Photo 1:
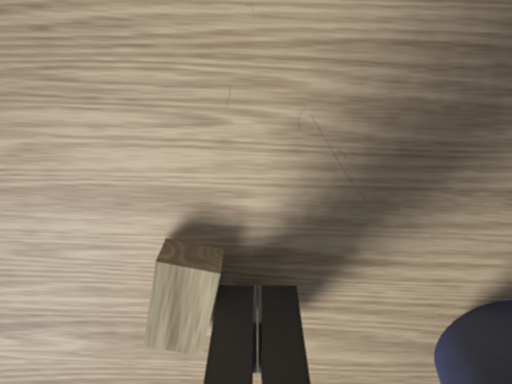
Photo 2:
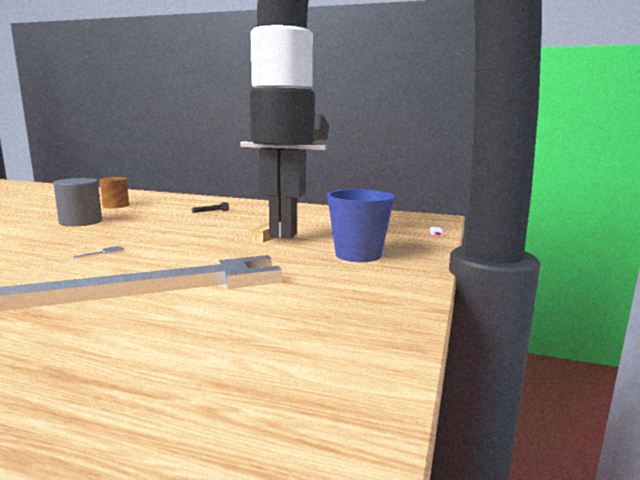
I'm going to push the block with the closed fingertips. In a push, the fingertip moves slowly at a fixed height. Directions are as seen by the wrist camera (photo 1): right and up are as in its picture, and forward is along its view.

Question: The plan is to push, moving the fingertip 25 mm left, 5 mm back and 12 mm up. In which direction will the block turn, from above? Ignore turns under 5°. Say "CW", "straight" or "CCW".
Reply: CCW

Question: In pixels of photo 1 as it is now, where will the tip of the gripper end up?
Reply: (192, 282)

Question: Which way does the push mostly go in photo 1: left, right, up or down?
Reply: left

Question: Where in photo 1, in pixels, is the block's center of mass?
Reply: (183, 297)

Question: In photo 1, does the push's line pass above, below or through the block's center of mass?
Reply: Above it

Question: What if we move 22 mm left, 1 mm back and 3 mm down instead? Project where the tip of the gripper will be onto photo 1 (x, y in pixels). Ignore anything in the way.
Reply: (202, 316)
